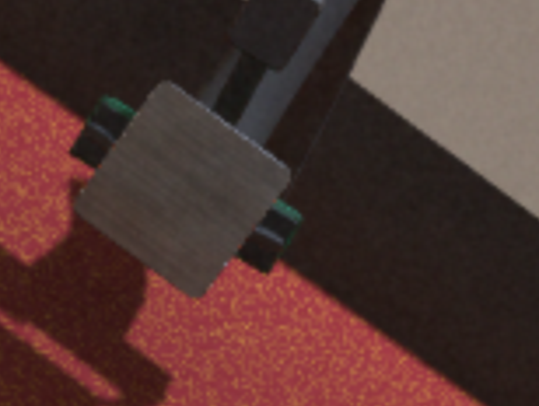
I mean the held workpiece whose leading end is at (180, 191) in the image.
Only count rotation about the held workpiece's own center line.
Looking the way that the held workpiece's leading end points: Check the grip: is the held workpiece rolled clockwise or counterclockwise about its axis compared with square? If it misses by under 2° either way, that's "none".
Counterclockwise

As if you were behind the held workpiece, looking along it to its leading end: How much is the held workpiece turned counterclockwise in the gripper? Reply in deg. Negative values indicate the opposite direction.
4.6

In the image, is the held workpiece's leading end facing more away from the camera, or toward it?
Toward

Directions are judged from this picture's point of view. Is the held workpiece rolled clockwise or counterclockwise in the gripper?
Clockwise
